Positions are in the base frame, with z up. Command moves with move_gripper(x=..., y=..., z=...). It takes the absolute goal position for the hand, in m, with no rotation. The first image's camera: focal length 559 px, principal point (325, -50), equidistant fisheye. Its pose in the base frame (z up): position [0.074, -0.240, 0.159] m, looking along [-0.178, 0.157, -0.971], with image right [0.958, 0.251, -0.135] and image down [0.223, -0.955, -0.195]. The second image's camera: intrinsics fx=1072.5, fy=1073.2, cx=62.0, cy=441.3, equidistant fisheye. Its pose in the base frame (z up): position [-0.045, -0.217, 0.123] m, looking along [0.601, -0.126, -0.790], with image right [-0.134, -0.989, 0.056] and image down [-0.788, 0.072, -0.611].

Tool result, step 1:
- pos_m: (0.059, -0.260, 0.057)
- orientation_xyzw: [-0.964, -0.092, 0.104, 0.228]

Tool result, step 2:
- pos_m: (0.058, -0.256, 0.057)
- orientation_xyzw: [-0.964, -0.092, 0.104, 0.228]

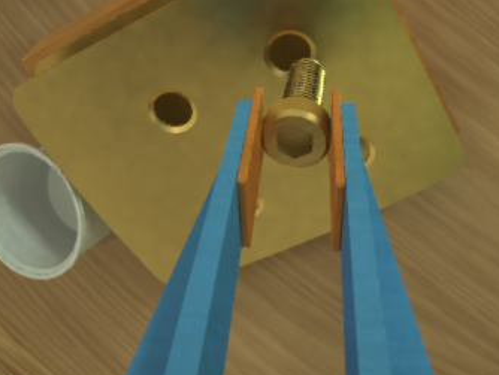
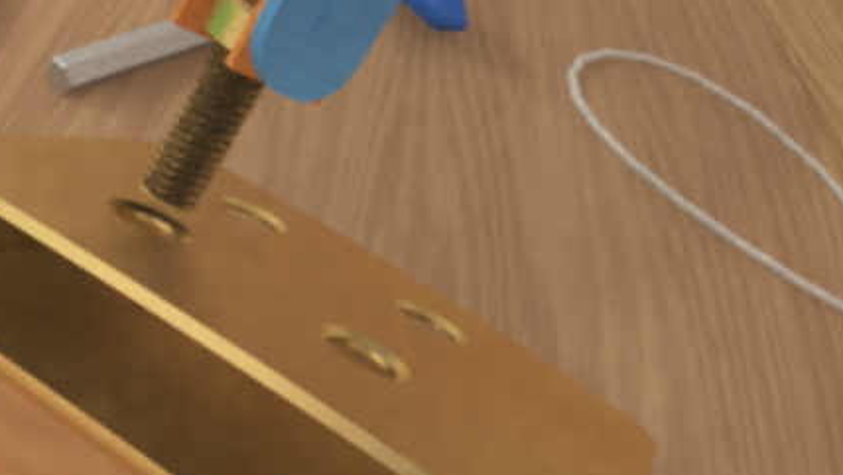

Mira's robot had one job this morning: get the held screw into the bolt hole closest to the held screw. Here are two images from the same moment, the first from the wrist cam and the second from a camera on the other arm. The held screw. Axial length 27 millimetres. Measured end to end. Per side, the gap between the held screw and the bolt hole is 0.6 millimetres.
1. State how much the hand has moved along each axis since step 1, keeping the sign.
(-0.001, 0.004, 0.000)
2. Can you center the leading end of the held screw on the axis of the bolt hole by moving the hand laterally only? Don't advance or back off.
move_gripper(x=0.054, y=-0.254, z=0.059)
